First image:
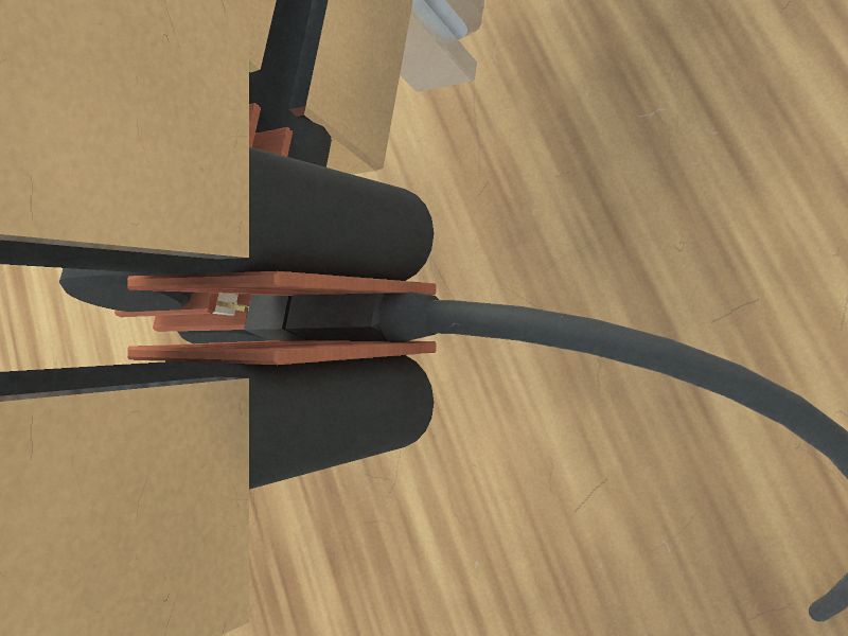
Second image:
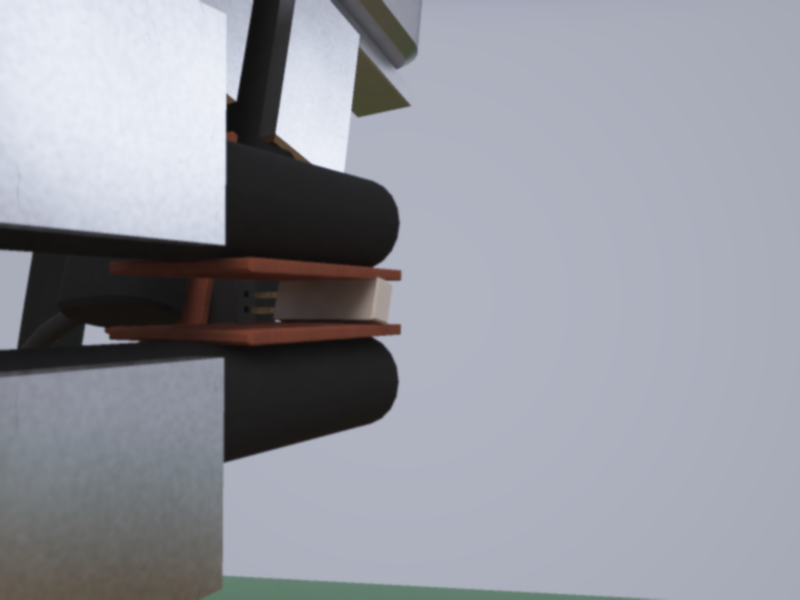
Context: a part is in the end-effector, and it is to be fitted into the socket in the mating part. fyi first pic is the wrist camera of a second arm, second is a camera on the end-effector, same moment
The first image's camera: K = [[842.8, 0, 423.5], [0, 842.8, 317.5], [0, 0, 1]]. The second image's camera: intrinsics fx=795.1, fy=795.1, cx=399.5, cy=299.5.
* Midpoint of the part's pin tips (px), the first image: (252, 310)
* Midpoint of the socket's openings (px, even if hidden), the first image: (264, 320)
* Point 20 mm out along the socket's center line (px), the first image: (174, 323)
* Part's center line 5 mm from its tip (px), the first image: (230, 305)
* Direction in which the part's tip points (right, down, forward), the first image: [0.80, 0.16, -0.57]
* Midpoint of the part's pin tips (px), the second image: (255, 302)
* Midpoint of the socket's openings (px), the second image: (246, 302)
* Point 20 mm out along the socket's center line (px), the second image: (349, 302)
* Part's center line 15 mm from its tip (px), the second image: (320, 302)
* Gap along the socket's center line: 3.1 mm
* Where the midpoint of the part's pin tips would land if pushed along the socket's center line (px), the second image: (239, 302)
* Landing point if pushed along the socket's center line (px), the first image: (267, 309)
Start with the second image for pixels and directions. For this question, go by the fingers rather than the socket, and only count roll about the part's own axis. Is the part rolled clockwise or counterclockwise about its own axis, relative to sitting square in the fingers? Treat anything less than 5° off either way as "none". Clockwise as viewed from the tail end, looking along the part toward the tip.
Clockwise
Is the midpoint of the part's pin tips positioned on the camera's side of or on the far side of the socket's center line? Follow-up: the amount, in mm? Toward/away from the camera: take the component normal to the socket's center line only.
1.8 mm to the camera's side
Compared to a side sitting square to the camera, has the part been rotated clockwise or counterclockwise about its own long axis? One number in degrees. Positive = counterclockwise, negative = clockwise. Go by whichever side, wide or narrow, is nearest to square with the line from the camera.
-14
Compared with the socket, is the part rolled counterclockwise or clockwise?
Clockwise
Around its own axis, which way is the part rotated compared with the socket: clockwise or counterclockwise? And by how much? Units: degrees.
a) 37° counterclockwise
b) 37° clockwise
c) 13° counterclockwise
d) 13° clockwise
d
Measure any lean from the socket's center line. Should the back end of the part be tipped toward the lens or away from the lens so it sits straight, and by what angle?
Away from the lens, 11°
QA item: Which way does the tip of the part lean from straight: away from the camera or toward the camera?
The tip leans 11° away from the camera.
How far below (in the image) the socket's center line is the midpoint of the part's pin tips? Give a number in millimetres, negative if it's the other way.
0.1
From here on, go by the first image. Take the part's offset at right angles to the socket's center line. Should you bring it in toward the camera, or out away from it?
In toward the camera
